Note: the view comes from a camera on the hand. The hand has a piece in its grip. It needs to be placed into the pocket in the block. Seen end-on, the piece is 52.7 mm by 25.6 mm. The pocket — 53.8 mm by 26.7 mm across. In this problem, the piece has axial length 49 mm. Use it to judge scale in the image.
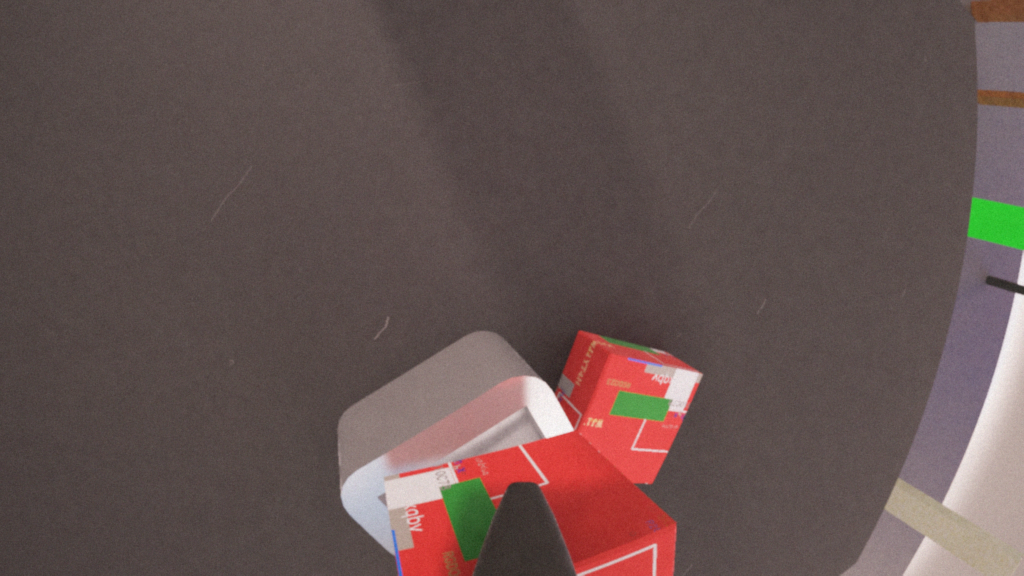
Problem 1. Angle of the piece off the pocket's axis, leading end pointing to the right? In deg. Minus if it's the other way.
0
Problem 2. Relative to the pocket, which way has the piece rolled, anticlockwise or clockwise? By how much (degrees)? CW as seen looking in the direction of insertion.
clockwise, 22 deg
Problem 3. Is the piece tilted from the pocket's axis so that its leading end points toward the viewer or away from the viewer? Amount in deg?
away, 7 deg
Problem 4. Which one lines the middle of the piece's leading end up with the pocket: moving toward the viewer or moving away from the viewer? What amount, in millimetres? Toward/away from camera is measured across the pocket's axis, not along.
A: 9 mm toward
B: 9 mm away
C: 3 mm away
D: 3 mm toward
B
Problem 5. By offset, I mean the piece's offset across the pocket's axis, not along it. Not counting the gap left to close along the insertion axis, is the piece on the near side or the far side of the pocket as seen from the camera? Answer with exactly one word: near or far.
near
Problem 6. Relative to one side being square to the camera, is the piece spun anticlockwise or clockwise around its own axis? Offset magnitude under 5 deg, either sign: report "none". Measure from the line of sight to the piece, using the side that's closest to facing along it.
clockwise
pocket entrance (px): (472, 480)
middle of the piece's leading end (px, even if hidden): (489, 492)
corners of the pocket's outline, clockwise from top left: (376, 497), (526, 405), (560, 461), (423, 544)
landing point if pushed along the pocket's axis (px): (471, 457)
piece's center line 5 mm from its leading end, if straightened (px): (495, 503)
